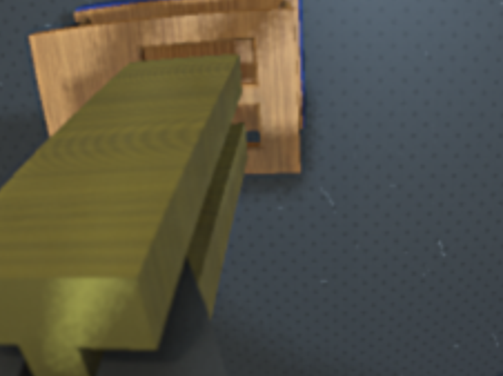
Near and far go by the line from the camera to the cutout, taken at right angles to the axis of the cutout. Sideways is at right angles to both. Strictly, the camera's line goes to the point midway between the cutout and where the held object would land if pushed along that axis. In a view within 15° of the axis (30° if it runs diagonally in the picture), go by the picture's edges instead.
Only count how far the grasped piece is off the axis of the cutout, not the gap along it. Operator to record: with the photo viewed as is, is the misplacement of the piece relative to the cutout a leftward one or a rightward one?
Leftward
